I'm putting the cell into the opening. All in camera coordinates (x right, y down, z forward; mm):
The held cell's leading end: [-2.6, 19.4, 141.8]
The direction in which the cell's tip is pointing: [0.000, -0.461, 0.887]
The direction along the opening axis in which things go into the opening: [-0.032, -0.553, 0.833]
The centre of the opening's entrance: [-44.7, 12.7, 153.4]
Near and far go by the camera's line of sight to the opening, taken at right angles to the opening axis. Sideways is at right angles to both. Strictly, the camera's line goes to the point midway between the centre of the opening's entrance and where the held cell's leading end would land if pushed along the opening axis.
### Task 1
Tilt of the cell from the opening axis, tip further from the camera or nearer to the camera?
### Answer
Further

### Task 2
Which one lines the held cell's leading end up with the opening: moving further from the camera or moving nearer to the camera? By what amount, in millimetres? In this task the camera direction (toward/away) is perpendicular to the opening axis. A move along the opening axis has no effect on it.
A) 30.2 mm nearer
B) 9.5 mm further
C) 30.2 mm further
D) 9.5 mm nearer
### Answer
B

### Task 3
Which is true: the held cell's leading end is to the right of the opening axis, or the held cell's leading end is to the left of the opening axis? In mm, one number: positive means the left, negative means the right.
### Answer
-40.6

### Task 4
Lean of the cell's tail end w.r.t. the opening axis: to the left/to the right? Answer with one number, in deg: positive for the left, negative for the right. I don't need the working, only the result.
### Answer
3
